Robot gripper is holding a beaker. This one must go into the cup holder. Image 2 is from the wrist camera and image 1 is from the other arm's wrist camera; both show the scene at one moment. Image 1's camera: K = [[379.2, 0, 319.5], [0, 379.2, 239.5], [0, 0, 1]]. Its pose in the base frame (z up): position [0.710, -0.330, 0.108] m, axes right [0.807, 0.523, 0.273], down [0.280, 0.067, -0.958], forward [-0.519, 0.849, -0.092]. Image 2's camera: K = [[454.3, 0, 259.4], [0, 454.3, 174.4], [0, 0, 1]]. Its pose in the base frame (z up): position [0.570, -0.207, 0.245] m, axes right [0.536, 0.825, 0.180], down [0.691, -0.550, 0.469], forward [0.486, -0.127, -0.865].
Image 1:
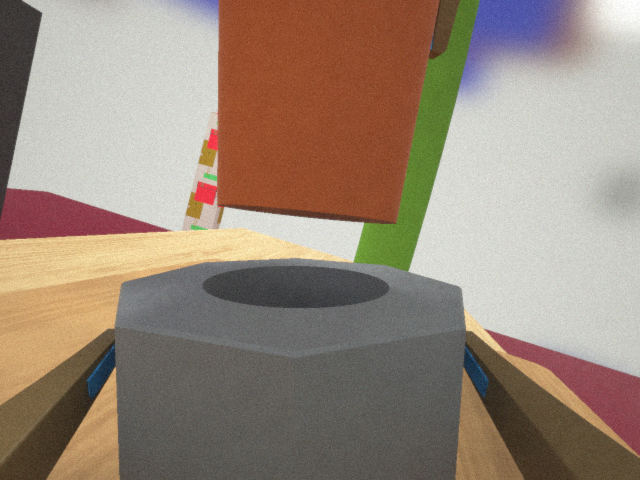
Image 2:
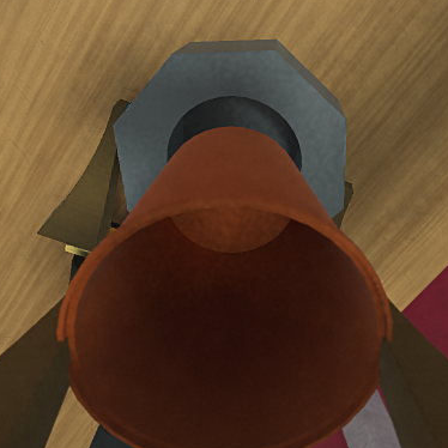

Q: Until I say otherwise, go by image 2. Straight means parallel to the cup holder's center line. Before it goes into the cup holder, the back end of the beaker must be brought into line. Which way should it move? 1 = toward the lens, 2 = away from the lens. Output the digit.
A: 2
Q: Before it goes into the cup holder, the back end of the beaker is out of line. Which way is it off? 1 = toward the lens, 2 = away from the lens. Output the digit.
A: 1
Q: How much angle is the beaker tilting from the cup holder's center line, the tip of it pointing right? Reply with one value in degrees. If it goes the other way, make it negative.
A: -5.0
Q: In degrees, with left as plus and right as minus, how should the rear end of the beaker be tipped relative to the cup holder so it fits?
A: +5.0°
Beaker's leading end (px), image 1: (307, 215)
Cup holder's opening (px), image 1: (297, 282)
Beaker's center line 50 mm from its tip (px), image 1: (325, 38)
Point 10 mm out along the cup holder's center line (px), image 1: (297, 248)
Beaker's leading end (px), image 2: (231, 193)
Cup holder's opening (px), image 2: (233, 162)
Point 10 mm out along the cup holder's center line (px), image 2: (231, 172)
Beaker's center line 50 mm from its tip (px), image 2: (230, 268)
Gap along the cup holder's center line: 20.2 mm
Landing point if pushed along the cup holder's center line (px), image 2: (237, 171)
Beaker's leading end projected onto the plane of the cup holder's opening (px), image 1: (305, 284)
